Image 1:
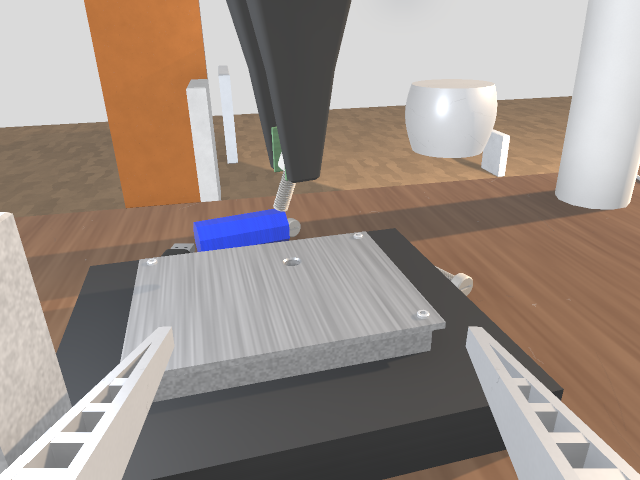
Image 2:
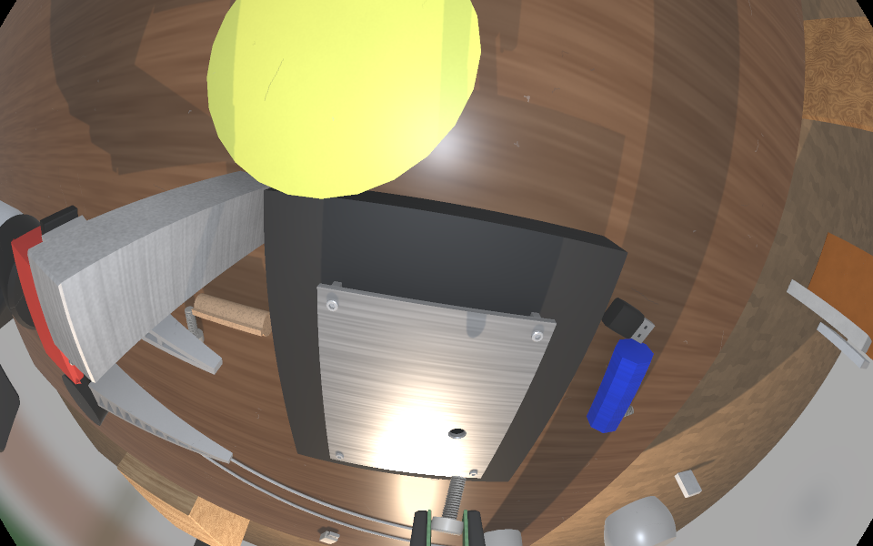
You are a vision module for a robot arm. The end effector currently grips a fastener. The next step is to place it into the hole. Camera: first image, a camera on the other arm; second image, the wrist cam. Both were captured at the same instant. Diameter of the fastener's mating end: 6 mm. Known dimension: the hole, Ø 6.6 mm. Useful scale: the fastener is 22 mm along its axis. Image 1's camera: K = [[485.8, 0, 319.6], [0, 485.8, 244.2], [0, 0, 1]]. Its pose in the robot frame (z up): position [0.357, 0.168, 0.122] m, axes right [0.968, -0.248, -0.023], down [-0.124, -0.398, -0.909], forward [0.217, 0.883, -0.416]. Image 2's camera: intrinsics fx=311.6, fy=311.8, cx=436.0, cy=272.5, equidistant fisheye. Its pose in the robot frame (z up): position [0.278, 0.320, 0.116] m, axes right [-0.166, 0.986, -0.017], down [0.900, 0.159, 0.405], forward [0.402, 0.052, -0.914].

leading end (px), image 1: (280, 208)
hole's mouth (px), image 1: (292, 261)
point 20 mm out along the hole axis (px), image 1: (289, 216)
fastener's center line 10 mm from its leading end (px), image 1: (287, 185)
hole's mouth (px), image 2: (457, 433)
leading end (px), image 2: (458, 477)
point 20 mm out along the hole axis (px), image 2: (458, 472)
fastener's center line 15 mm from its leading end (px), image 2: (450, 514)
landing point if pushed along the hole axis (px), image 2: (456, 428)
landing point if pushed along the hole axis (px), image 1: (283, 263)
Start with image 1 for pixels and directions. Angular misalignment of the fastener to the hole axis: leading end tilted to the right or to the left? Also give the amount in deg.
left, 19°
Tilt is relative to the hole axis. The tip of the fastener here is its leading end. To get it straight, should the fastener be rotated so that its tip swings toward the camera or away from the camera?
Toward the camera
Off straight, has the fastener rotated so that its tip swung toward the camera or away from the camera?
Away from the camera
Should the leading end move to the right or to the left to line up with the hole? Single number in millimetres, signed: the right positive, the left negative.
3.5
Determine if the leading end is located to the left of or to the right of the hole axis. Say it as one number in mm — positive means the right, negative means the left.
-3.5
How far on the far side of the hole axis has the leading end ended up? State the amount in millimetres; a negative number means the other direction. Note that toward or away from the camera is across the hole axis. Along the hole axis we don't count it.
-1.6
